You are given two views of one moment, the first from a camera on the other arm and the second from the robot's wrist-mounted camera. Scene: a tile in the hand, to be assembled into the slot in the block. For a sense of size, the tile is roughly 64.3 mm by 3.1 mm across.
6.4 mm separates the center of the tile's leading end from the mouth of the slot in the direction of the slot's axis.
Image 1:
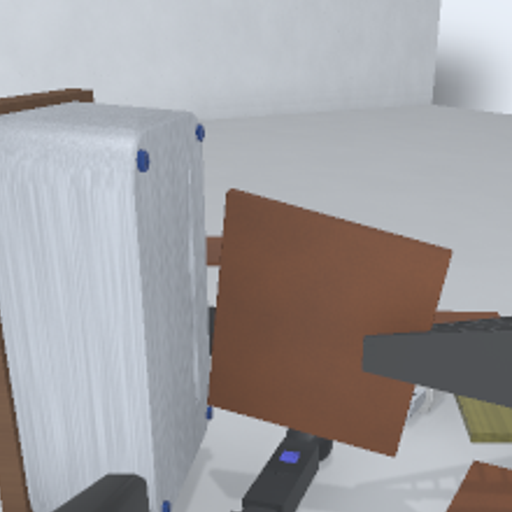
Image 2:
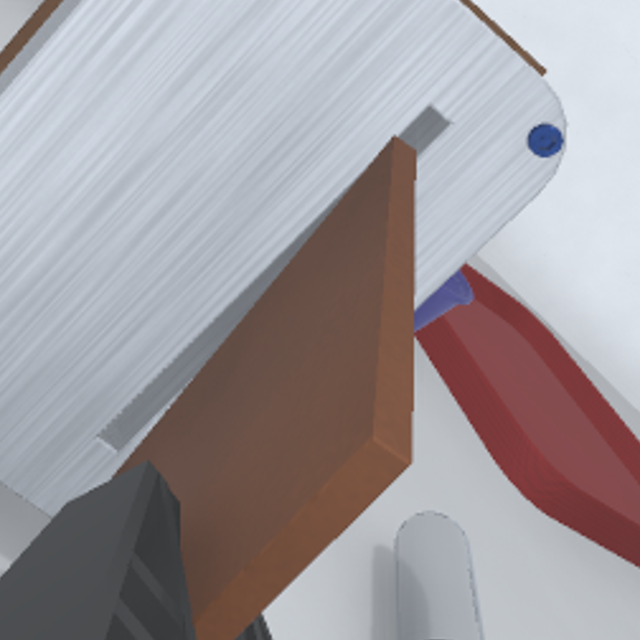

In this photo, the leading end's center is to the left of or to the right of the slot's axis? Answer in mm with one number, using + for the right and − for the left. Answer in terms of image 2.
-3
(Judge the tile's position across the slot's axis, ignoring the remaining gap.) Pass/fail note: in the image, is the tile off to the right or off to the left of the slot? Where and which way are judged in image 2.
Off to the left
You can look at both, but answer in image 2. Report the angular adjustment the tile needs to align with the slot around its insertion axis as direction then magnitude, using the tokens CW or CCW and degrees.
CW 8
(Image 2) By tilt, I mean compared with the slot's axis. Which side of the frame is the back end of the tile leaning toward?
Left
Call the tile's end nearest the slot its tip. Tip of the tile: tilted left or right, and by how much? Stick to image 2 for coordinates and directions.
Right by 13°
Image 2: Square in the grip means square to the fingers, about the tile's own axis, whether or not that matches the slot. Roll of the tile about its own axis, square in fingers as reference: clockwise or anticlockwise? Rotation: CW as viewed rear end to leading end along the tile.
anticlockwise
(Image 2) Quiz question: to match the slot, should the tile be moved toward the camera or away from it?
Toward it
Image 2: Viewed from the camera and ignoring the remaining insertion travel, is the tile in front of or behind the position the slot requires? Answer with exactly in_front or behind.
behind
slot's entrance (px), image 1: [193, 291]
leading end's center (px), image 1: [217, 305]
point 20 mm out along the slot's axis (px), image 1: [270, 296]
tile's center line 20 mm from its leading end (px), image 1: [290, 325]
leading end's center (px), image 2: [249, 328]
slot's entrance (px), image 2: [264, 290]
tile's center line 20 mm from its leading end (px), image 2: [220, 424]
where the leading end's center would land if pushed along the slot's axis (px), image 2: [245, 303]
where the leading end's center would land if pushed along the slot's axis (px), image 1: [193, 303]
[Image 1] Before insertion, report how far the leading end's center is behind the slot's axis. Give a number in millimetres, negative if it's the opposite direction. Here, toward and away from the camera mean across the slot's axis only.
0
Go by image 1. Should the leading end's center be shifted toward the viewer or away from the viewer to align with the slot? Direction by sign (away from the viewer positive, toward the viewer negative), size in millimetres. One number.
0
